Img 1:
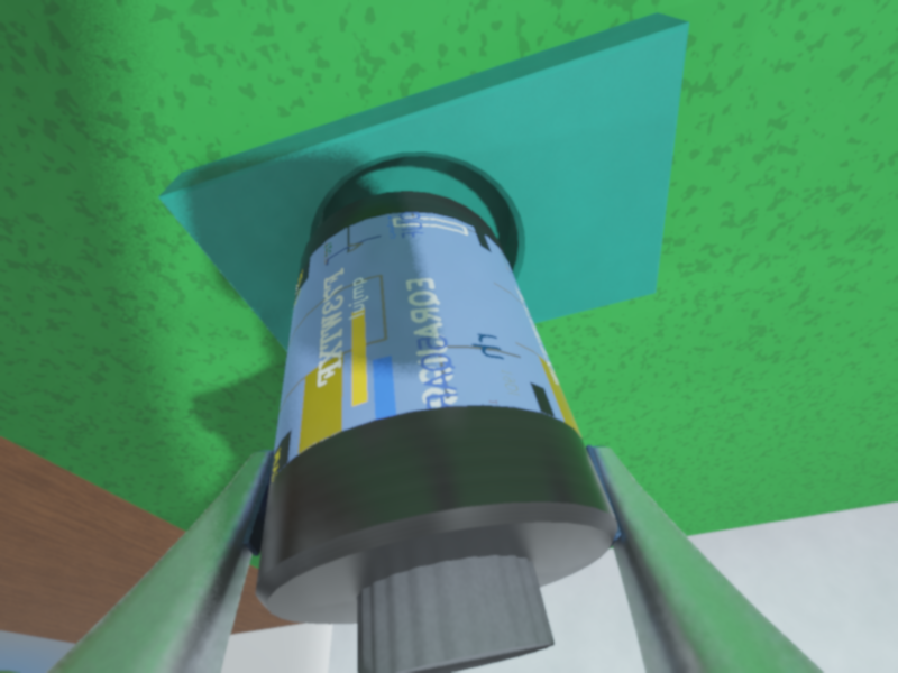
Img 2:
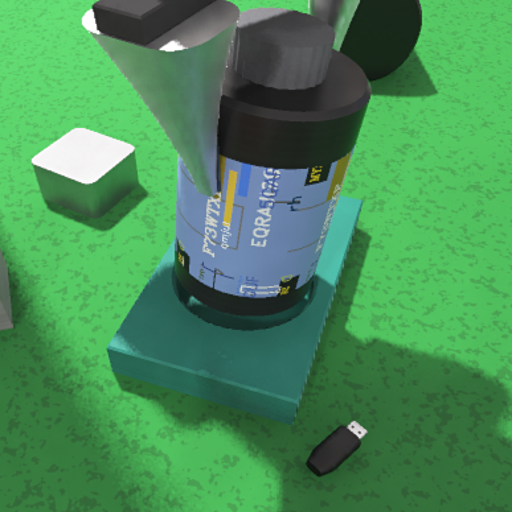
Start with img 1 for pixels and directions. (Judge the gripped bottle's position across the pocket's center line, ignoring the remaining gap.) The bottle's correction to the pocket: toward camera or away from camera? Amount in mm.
Toward camera, 2.2 mm.

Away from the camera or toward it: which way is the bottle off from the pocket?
away

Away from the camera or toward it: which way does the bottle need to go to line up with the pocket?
toward

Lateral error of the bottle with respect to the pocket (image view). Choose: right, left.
Left

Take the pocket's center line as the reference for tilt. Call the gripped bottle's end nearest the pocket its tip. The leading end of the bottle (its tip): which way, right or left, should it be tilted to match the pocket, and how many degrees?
Right, 4.4°

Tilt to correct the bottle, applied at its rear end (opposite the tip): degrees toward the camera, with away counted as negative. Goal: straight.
3.0°

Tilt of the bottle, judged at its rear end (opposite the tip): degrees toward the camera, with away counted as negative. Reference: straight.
-3.0°

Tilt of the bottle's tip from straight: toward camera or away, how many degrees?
Toward, 3.0°
